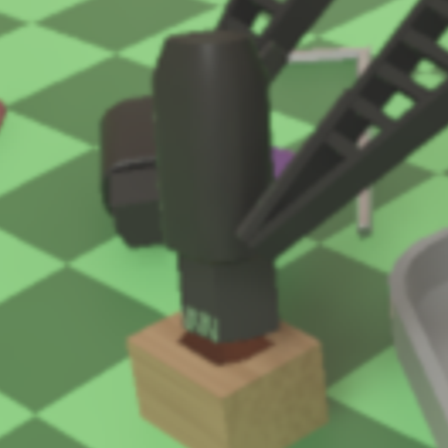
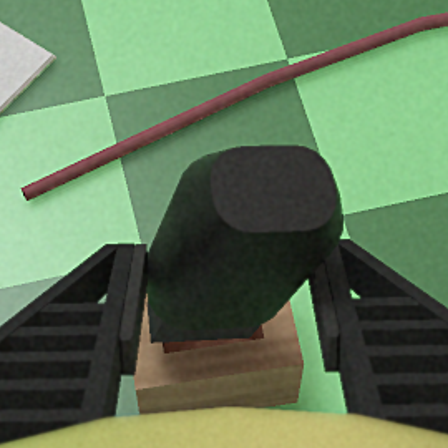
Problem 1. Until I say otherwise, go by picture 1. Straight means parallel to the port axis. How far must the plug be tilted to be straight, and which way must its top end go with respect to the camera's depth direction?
14 degrees, top end toward the camera

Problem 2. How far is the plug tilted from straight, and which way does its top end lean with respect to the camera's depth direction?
14 degrees, top end away from the camera

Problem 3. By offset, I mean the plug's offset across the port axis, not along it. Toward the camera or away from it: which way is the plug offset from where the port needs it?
Toward

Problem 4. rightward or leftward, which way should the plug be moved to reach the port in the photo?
leftward

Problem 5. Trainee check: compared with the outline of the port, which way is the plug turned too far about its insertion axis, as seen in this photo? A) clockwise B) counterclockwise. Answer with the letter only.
A

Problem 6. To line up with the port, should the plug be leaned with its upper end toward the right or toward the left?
Its upper end should be leaned toward the left.

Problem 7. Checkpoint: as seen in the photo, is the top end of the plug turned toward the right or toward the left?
right

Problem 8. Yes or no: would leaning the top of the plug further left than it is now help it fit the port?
yes
